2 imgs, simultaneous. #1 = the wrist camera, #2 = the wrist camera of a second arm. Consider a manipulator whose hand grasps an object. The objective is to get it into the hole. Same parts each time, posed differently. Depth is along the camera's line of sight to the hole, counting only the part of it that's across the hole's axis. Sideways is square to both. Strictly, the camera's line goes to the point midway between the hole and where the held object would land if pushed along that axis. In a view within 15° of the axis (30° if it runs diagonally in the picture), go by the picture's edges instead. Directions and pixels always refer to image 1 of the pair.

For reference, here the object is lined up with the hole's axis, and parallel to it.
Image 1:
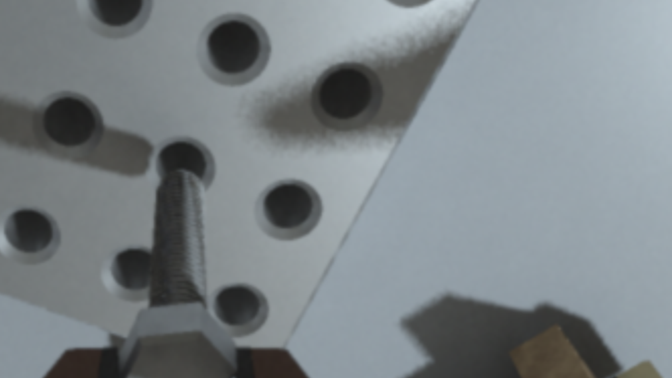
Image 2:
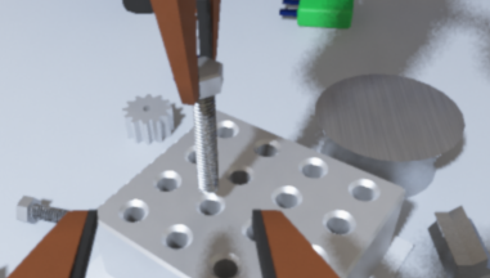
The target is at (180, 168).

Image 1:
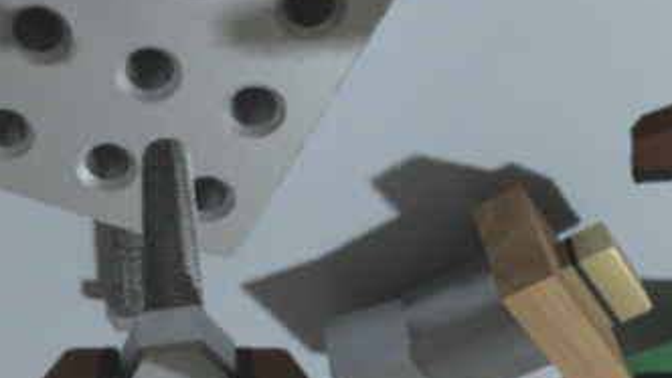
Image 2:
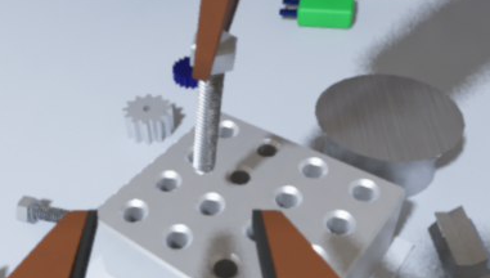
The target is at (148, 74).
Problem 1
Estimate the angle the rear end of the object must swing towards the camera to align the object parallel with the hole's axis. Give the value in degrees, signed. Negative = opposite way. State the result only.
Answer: -7
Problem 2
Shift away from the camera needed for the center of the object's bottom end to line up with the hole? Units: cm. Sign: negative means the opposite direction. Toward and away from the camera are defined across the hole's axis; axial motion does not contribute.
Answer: 0.0
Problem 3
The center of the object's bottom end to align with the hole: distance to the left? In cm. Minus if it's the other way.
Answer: 0.4
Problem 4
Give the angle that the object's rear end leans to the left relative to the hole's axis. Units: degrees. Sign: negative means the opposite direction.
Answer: -2
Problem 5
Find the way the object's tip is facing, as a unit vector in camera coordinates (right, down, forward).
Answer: [-0.05, -0.61, 0.79]

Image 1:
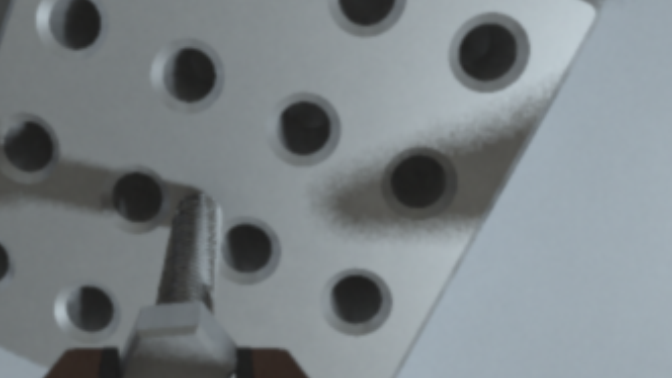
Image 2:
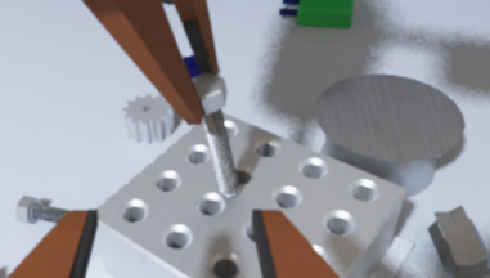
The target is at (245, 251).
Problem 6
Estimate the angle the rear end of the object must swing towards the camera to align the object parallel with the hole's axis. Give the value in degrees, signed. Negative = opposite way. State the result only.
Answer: 4
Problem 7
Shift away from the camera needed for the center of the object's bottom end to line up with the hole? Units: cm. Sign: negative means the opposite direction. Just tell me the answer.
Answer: 0.3
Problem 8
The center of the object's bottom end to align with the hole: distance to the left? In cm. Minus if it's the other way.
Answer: -1.2
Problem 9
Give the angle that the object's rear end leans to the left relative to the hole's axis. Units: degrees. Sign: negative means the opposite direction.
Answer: -8
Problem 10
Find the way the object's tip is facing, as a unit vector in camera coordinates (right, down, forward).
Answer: [0.06, -0.43, 0.90]

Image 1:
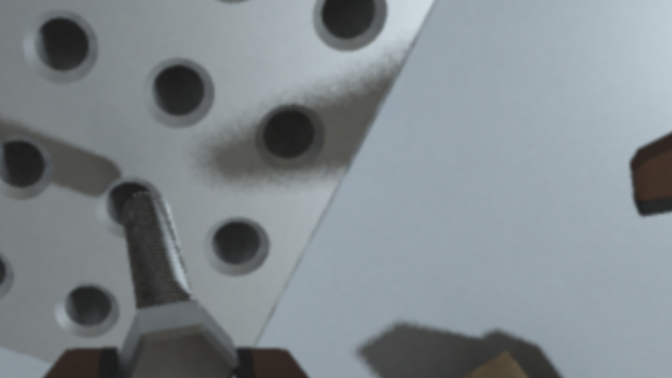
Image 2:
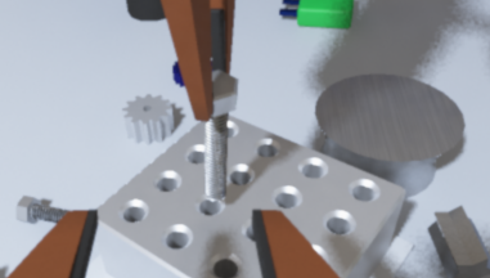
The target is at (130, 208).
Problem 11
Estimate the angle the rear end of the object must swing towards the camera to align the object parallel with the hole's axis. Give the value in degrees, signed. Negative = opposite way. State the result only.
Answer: -4
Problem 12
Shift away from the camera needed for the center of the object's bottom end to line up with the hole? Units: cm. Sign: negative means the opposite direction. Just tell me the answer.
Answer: 0.5
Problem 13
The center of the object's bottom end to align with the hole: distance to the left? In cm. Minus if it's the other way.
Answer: 0.3
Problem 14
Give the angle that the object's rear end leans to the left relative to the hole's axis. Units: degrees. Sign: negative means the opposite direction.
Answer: -5
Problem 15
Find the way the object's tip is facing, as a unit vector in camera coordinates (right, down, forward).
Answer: [-0.12, -0.43, 0.90]

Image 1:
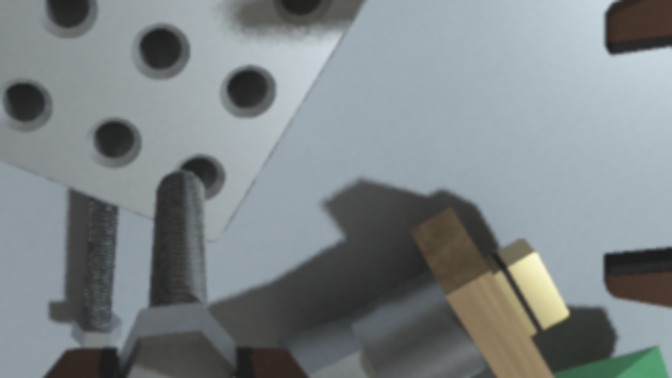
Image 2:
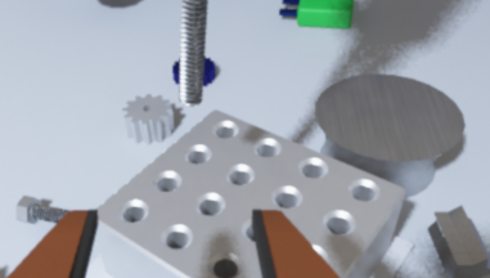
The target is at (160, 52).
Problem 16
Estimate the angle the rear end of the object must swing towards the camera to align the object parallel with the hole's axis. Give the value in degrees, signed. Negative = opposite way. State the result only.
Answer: -6
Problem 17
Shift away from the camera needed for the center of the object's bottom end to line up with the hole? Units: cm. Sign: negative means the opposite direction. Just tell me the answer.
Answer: -0.6
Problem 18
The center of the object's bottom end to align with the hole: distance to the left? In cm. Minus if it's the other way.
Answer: -0.2
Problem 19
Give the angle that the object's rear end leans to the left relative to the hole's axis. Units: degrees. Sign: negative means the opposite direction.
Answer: 5
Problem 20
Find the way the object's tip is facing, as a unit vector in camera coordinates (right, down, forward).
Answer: [0.00, -0.50, 0.86]

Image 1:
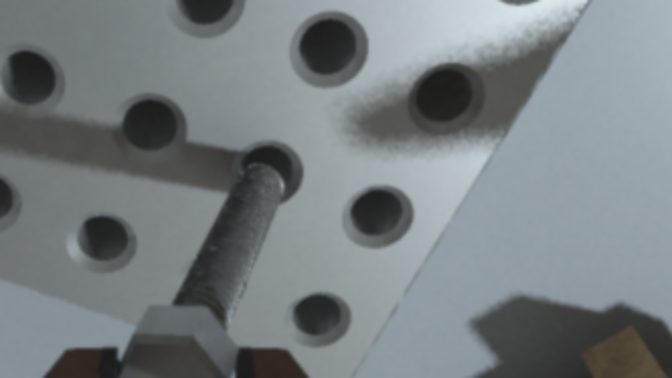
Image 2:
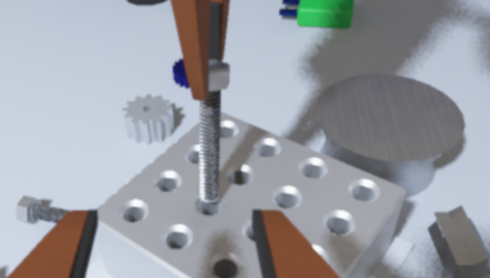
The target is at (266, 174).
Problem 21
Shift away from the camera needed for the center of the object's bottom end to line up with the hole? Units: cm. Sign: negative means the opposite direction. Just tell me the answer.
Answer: -0.1
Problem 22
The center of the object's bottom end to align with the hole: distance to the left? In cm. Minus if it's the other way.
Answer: -0.2
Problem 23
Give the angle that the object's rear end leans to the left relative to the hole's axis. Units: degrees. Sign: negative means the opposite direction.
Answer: 15
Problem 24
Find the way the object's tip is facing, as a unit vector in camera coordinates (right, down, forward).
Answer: [0.26, -0.52, 0.81]
